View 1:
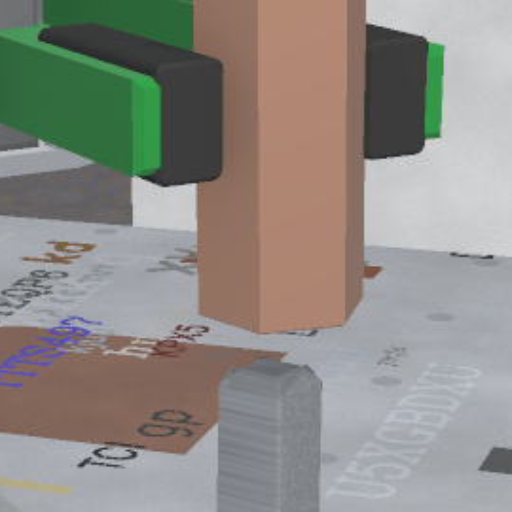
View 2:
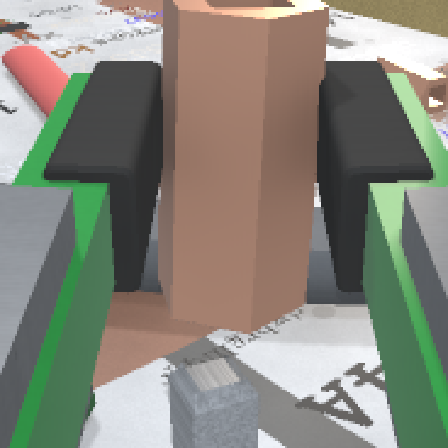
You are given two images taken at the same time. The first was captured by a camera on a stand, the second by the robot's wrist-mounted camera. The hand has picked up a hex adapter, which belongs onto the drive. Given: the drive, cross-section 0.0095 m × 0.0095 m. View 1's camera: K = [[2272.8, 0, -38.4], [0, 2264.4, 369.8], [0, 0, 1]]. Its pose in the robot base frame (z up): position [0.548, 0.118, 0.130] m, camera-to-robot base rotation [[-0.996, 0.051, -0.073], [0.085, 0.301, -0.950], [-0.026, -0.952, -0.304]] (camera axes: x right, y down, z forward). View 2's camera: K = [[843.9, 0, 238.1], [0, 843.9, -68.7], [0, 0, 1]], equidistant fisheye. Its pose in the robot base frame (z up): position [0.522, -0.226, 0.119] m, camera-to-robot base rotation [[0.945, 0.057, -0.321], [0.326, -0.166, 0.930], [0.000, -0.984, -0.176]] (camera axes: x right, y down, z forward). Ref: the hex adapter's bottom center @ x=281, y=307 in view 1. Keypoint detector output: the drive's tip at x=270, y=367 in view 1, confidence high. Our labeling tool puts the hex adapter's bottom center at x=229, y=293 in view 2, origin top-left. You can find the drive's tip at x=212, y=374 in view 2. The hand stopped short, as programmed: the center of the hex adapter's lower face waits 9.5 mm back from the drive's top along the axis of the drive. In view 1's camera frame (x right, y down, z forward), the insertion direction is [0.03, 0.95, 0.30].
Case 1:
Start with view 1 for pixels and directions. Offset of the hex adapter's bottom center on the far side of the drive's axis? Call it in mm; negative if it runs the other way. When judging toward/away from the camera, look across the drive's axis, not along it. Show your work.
View 1: bottom at x=281, y=307, drive at x=270, y=367
View 2: bottom at x=229, y=293, drive at x=212, y=374
Let g be the gap along the axis, d the offset away from view 1's camera, and s the offset to the right in view 1
s ≈ 1.2 mm
In view 1 it looks 7.2 mm out along the axis: 0.95 g + 0.3 d = 7.2
In view 2 it looks 10.9 mm out along the axis: 0.76 g - 0.54 d + 0.36 s = 10.9
Solving: g = 9.5 mm, d = -6.0 mm
=> -6.0

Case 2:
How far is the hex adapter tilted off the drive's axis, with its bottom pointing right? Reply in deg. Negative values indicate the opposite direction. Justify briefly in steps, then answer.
Bottom at x=281, y=307
30 mm back along its center line: x=280, y=60
If it were straight, that would be at x=285, y=57
The difference has a component of 5.3 px left
At about 8.83 px/mm, that's 5.3 / 8.83 = 0.6 mm
Its top leans asin(0.6 / 30) = 1° that way, so its bottom points right
=> 1

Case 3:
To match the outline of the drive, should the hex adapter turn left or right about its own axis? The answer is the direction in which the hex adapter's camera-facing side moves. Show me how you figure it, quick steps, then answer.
Across its bottom, its midline runs from x=224, y=290 to x=340, y=325
Matched to the drive, that would run from x=215, y=293 to x=349, y=321
So it's rolled about 10° left
=> Right

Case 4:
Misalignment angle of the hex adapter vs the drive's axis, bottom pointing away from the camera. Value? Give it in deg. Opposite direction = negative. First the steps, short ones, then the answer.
Bottom at x=281, y=307
30 mm back along its center line: x=280, y=60
If it were straight, that would be at x=285, y=57
The difference has a component of 2.5 px closer to the camera
At about 1.52 px/mm, that's 2.5 / 1.52 = 1.6 mm
Its top leans asin(1.6 / 30) = 3° that way, so its bottom points farther from the camera
=> 3

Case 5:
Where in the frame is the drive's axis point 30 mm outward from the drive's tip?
x=274, y=127

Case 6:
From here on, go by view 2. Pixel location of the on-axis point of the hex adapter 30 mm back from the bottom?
x=240, y=81

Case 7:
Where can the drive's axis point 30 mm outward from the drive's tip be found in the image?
x=209, y=177

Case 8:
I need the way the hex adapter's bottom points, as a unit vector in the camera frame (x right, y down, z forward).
[-0.05, 0.99, 0.14]

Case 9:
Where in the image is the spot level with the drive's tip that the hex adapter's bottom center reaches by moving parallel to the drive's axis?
x=230, y=348

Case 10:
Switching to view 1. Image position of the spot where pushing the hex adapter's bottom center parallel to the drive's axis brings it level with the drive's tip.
x=279, y=382

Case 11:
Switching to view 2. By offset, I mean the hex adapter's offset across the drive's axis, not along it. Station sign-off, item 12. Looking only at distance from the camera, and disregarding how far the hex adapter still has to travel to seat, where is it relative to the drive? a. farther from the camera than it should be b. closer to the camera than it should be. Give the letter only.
a
